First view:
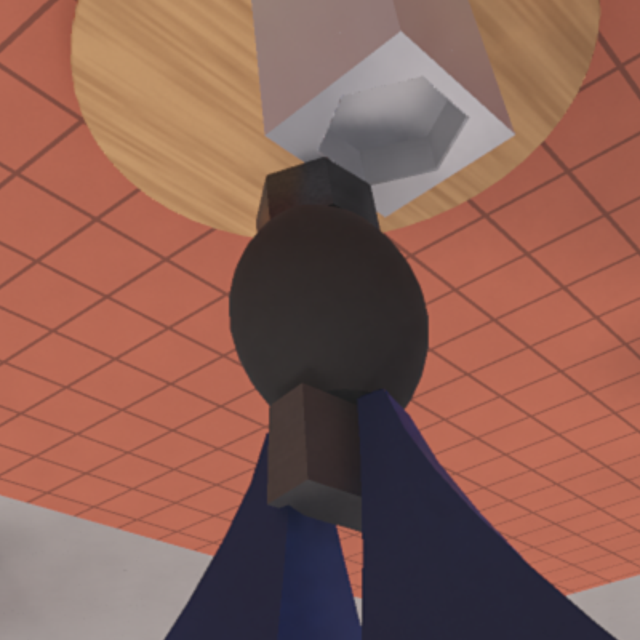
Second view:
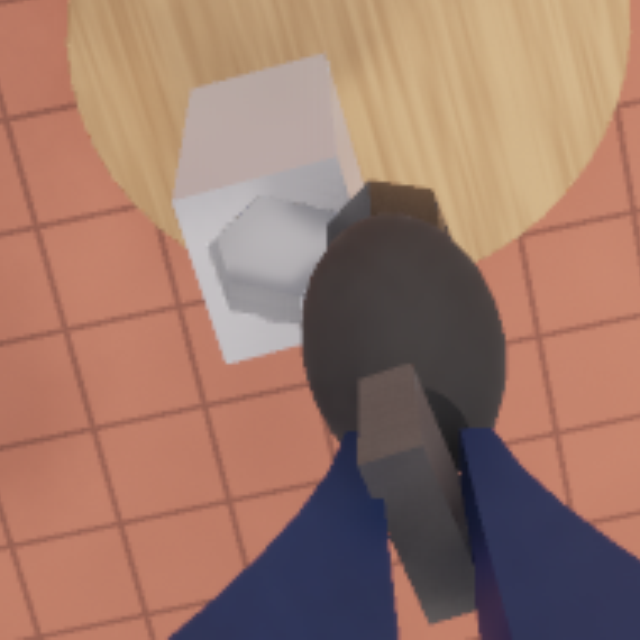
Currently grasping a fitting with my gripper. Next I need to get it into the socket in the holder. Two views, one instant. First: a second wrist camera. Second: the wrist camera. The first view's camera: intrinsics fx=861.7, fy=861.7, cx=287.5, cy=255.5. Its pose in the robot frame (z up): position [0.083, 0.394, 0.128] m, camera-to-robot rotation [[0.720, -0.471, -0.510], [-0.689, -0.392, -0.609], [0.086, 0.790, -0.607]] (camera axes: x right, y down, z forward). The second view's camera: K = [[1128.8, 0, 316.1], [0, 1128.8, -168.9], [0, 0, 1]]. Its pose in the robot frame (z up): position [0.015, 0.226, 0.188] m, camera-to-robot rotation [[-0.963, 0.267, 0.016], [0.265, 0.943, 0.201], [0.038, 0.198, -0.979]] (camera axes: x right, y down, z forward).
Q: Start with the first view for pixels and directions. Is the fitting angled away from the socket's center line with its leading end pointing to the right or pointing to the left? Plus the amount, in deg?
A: Left, 1°
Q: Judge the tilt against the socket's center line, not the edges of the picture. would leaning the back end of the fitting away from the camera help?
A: yes
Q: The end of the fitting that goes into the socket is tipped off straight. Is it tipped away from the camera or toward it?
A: away
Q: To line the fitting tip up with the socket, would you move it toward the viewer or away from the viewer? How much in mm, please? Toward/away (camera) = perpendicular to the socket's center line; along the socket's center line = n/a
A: Toward, 9.7 mm
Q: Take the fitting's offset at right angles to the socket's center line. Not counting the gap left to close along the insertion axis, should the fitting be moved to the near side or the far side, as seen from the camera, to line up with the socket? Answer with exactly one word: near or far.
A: near
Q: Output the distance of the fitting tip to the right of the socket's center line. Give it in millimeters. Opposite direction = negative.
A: -13.3
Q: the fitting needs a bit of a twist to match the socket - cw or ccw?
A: cw
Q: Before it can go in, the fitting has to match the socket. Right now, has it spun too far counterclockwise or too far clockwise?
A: counterclockwise
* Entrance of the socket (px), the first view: [392, 135]
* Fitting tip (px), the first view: [311, 199]
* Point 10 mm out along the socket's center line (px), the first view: [403, 187]
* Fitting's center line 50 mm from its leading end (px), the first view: [356, 507]
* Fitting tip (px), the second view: [390, 230]
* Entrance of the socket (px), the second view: [280, 262]
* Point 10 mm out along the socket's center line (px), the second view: [281, 304]
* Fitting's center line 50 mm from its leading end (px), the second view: [425, 530]
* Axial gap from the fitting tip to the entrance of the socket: 0.7 mm
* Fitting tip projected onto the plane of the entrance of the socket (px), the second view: [389, 227]
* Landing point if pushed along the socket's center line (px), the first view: [311, 195]
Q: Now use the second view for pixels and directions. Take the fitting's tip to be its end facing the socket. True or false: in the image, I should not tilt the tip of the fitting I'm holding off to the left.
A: False
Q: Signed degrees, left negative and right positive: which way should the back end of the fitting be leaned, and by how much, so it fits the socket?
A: +2°
